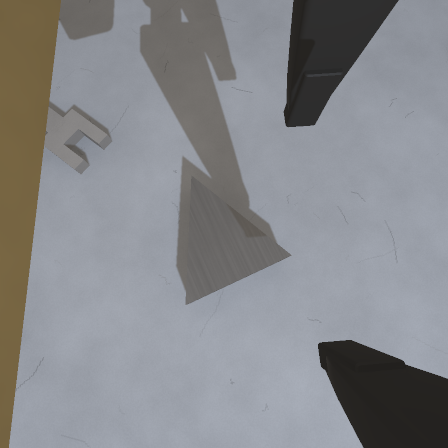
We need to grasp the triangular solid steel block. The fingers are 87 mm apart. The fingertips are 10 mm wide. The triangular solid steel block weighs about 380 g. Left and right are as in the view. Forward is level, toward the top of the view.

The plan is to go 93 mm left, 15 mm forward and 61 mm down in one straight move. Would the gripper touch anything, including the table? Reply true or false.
false
